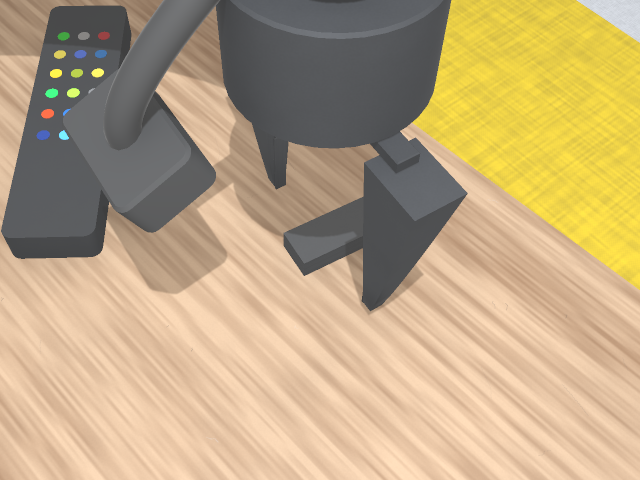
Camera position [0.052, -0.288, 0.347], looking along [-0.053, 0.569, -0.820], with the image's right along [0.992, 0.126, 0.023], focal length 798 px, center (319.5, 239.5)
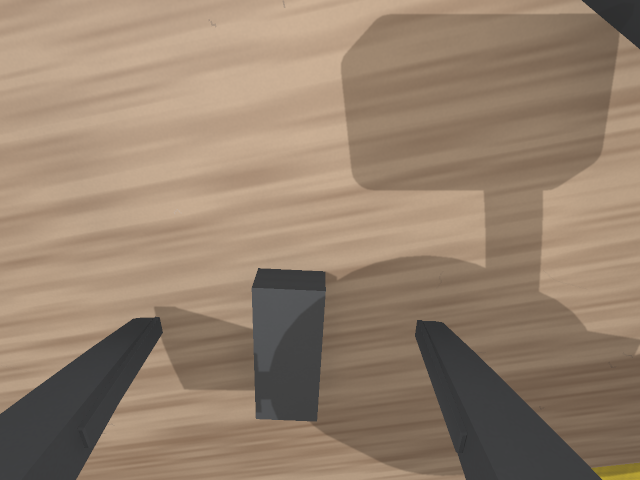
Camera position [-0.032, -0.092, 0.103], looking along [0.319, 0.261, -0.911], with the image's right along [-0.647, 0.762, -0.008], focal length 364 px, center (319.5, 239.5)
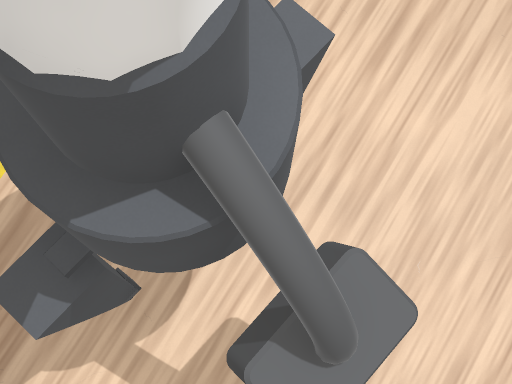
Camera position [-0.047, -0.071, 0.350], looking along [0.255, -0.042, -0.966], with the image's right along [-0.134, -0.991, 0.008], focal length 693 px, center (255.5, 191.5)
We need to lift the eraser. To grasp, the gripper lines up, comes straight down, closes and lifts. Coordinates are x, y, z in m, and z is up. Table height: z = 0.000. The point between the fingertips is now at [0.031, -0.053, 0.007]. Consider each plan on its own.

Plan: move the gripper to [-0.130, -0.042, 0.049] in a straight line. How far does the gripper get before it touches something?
All the way

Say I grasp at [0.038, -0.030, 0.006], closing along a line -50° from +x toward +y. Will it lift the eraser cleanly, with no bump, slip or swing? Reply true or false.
true

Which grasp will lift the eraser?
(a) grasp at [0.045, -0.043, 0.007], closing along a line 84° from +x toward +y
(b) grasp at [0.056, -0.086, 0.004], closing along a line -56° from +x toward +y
(a)

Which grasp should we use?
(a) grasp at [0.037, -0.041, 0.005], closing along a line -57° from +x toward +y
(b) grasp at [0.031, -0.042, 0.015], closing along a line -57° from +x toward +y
(a)

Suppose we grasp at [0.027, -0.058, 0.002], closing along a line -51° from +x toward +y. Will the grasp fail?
No.

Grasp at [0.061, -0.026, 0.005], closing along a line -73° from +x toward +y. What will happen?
It slips out as the fingers close.

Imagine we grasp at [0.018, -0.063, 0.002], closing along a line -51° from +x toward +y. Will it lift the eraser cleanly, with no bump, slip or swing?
Yes

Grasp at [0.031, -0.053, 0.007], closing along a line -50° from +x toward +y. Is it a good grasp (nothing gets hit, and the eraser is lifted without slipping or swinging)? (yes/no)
yes

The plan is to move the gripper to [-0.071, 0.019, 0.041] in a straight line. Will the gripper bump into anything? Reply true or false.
false

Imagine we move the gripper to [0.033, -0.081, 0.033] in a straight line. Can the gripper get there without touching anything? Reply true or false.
true
